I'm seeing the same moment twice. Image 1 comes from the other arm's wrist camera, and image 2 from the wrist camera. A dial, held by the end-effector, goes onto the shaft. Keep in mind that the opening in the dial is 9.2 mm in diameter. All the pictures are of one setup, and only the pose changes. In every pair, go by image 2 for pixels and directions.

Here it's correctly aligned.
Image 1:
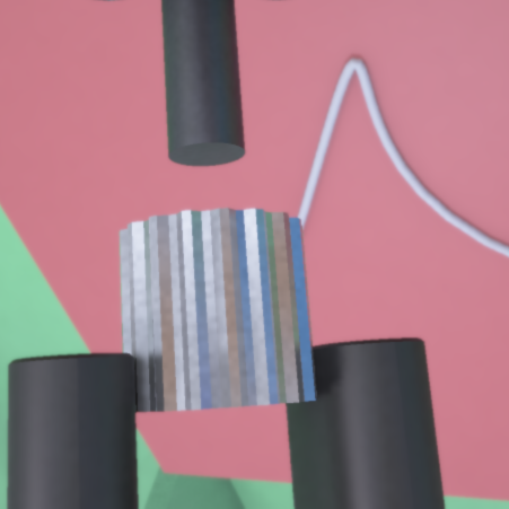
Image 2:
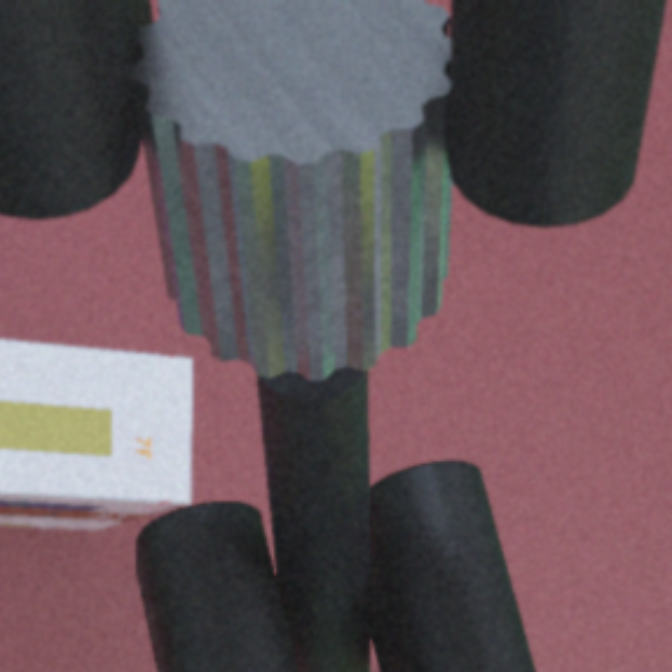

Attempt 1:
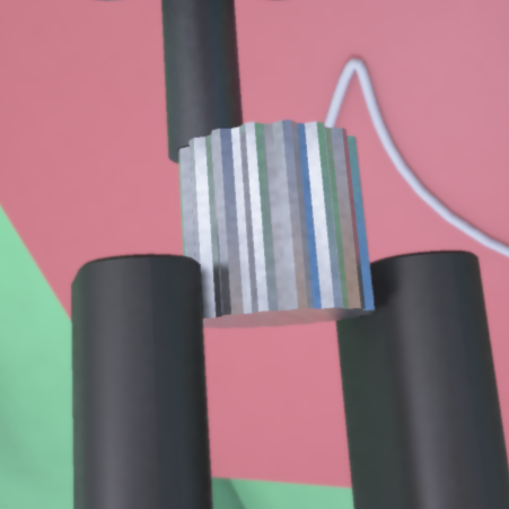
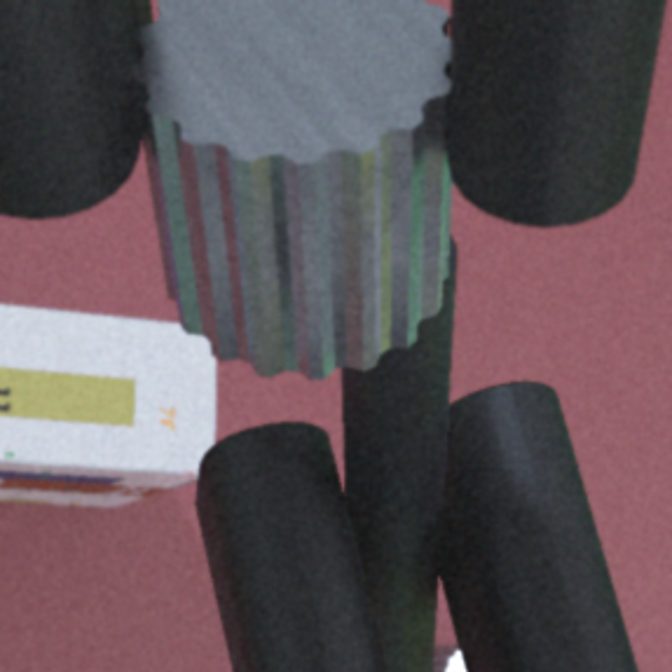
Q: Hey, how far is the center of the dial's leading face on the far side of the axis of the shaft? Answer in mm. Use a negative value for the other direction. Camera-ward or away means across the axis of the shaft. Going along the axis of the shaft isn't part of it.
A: -2

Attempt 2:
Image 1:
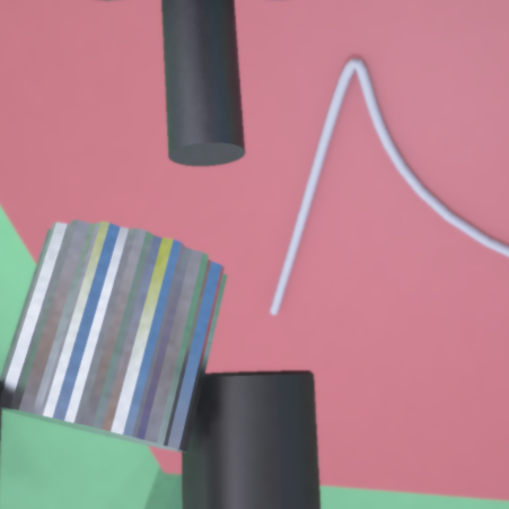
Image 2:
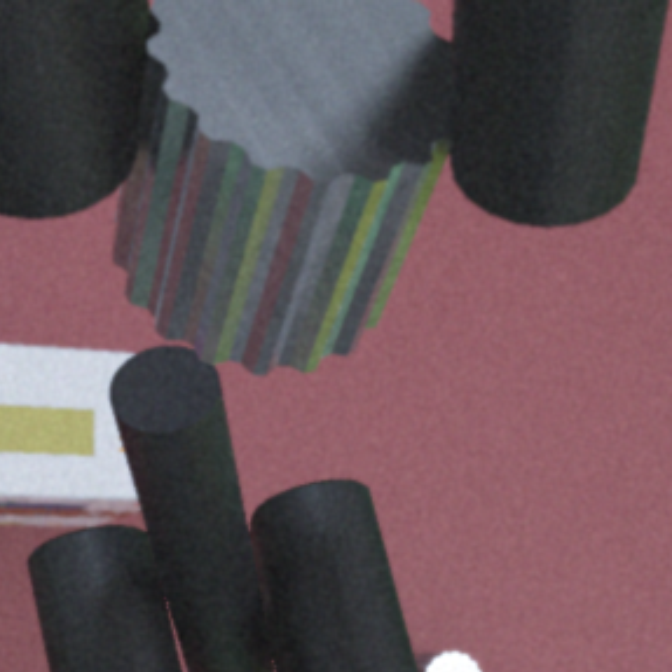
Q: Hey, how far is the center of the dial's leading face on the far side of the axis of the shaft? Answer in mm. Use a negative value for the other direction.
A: 1

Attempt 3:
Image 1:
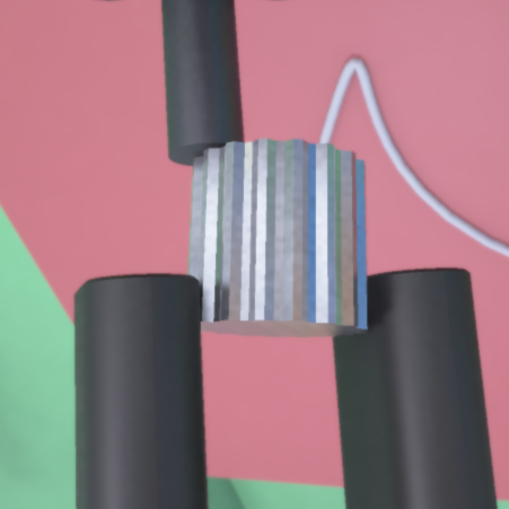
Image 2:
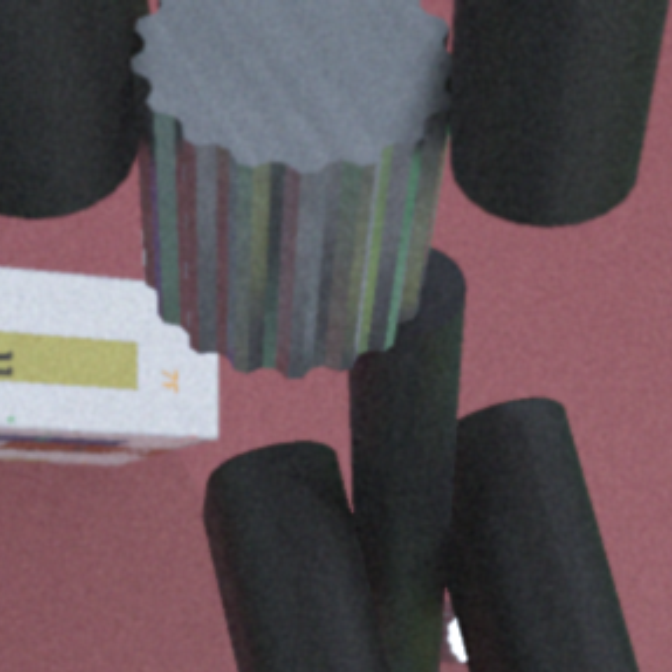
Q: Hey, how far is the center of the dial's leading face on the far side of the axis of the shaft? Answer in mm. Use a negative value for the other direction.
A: 1

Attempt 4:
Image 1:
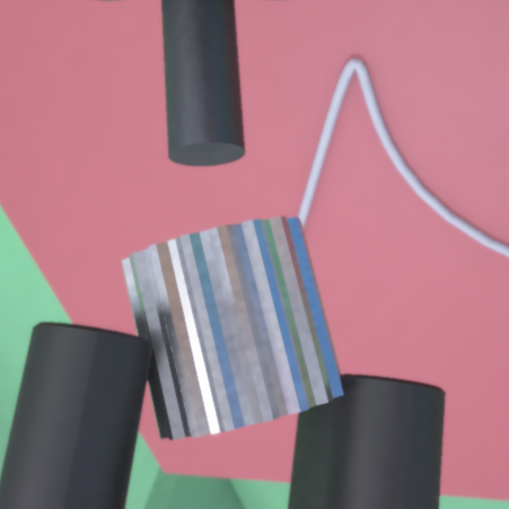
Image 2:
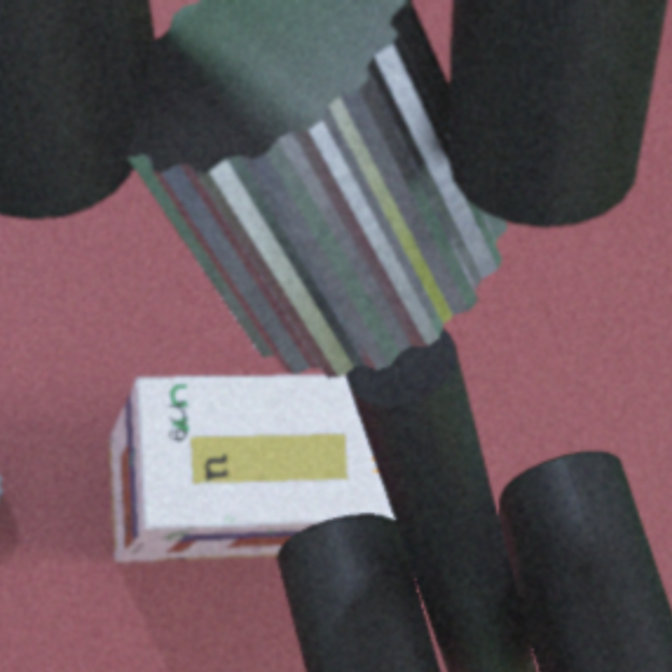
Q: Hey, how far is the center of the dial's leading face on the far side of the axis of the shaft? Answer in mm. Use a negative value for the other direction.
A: 0

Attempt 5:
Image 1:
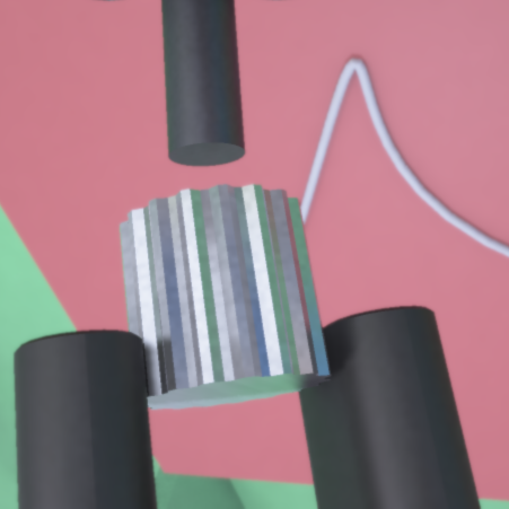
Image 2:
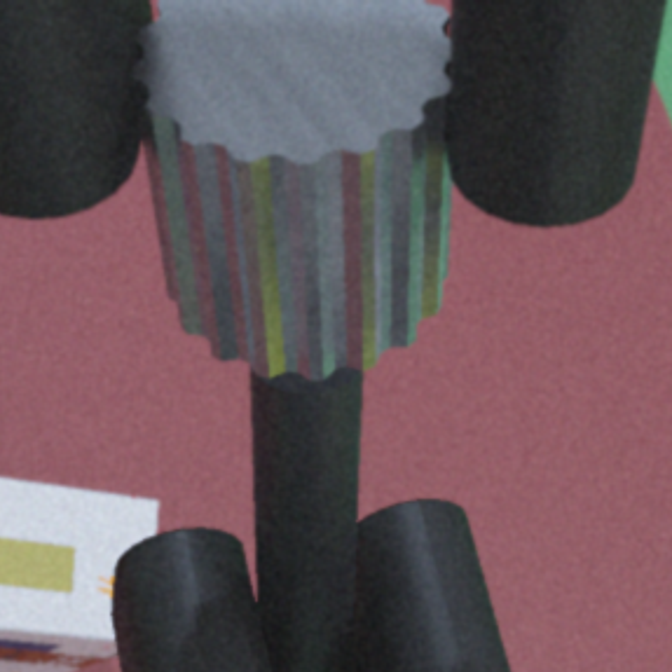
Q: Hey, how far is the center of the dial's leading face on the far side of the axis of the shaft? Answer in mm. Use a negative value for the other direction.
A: 0
